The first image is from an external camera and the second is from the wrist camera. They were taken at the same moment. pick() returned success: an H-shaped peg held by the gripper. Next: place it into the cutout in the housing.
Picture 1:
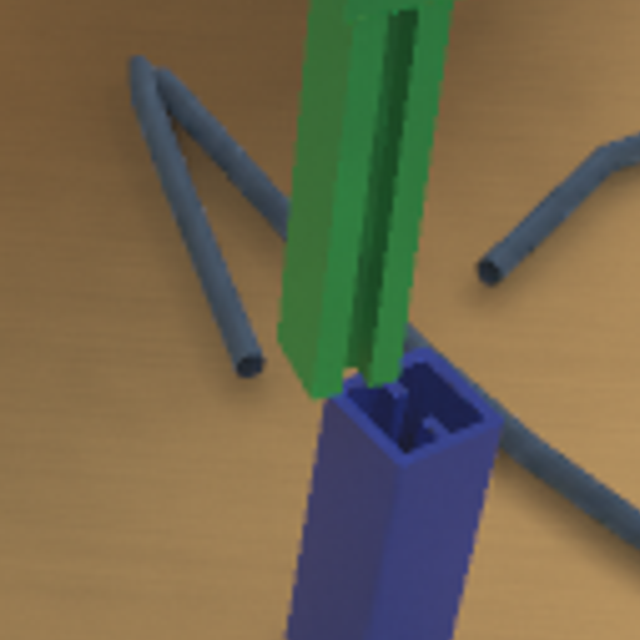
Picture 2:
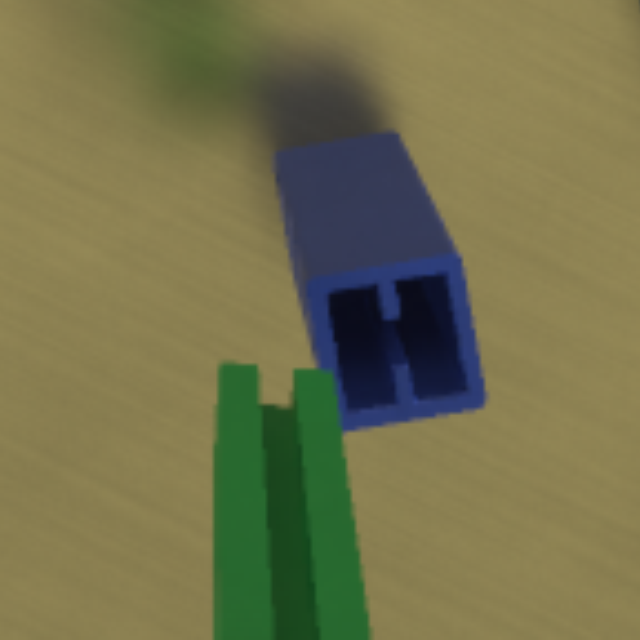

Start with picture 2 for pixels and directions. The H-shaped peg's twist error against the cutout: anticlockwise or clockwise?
The twist error is clockwise.
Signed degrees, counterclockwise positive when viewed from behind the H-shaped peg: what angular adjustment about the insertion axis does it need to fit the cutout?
+13
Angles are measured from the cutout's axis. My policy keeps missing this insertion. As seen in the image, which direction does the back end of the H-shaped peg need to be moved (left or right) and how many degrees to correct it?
Right, 3 degrees
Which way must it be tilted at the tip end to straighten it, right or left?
left
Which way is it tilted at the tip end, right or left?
right
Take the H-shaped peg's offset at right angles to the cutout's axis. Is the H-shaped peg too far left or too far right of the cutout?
left
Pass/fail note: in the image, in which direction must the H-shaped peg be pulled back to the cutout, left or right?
Right
